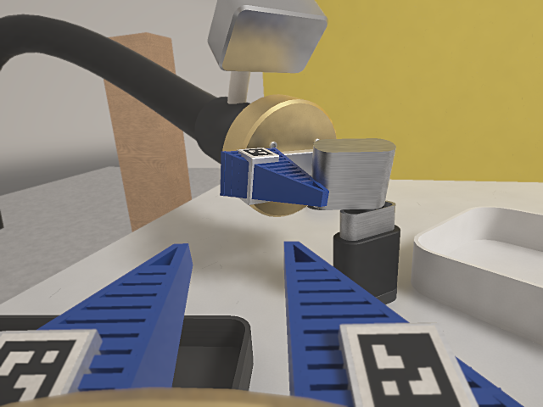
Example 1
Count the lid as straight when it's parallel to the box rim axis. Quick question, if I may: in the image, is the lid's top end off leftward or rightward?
It is off 6° rightward.
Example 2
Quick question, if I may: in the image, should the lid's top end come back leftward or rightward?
It should come back 6° leftward.
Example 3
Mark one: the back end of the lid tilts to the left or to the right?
right
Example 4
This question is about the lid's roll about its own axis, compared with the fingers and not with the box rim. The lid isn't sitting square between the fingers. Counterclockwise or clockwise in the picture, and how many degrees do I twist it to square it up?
Counterclockwise, 29°
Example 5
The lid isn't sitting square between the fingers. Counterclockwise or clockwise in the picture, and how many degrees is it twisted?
Clockwise, 29°
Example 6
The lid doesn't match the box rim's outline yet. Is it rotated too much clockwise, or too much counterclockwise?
It's rotated too much clockwise.
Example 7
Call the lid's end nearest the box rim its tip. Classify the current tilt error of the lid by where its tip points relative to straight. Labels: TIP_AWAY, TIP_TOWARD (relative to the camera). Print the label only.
TIP_AWAY
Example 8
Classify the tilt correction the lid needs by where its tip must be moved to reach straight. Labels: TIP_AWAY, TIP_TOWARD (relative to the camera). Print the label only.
TIP_TOWARD
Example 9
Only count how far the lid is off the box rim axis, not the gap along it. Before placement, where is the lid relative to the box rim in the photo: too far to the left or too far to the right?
It's too far to the left.
